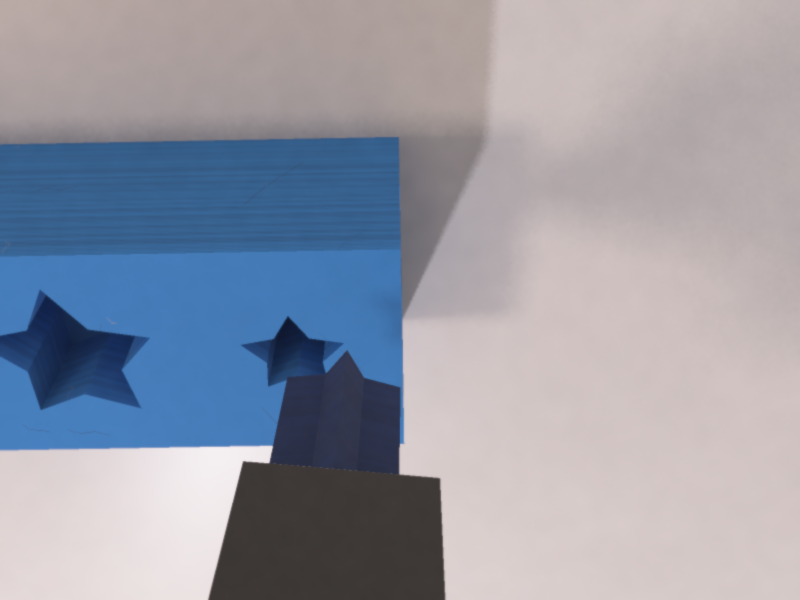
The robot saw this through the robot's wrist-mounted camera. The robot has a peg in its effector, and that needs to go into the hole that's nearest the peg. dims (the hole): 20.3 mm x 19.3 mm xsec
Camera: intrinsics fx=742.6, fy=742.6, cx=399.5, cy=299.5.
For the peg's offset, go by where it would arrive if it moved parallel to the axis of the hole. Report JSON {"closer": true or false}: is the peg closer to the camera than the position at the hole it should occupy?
{"closer": true}
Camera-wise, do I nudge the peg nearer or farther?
farther
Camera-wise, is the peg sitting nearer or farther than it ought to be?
nearer
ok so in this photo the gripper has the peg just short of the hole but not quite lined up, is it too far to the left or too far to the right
too far to the right
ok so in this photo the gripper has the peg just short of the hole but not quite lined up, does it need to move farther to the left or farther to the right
farther to the left
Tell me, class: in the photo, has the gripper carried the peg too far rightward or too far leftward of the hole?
It has carried it too far rightward.
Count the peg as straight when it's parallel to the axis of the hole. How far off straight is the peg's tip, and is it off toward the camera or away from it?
6°, away from the camera
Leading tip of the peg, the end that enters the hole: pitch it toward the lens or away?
Toward the lens
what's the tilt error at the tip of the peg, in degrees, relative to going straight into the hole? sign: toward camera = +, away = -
-6°
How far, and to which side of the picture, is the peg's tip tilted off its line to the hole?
2° to the right
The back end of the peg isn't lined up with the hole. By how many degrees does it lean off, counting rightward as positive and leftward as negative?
-2°
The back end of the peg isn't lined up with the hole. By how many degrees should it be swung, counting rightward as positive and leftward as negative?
+2°
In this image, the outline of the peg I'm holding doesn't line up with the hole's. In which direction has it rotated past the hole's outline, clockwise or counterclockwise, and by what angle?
Clockwise, 7°.
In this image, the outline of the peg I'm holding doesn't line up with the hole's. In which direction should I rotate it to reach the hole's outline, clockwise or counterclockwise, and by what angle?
Counterclockwise, 7°.
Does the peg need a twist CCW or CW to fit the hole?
It needs a 7° twist CCW.
